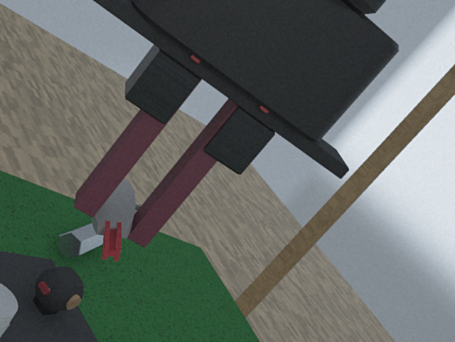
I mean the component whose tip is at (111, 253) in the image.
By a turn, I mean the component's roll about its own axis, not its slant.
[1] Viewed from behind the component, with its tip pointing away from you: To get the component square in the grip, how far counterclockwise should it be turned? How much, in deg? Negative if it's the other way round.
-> +25
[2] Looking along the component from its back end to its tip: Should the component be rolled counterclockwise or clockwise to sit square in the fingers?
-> Counterclockwise
